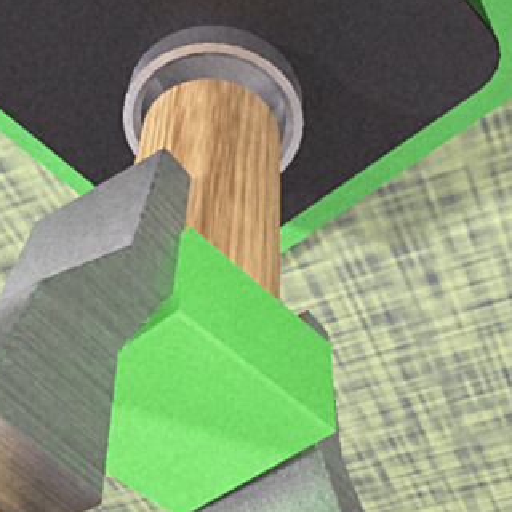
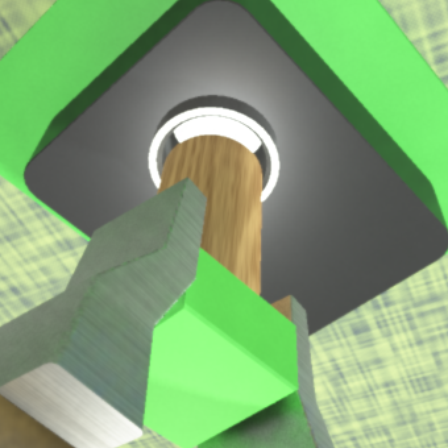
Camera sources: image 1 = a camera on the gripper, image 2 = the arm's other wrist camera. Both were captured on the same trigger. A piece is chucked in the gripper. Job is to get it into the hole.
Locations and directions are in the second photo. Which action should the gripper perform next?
It's lined up and straight, so push it straight in.

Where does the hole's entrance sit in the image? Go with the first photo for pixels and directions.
(213, 124)

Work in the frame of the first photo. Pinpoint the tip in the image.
(211, 139)

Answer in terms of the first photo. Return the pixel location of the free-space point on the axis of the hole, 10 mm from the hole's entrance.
(209, 156)

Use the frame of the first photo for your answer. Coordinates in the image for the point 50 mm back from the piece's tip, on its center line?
(187, 352)

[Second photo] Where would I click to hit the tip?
(212, 176)

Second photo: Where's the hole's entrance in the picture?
(214, 166)

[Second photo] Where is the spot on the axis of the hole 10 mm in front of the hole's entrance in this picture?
(211, 189)

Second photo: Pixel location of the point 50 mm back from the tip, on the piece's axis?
(192, 331)

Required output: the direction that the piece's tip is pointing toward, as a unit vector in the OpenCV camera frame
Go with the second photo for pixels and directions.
[0.00, -0.59, 0.81]

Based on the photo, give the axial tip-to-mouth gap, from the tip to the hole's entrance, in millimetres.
5 mm

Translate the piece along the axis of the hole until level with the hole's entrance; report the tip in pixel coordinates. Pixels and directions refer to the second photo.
(214, 166)

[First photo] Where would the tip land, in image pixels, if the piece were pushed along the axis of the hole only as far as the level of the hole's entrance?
(213, 124)

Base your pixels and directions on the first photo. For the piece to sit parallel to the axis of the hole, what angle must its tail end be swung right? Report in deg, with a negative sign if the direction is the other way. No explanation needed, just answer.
0
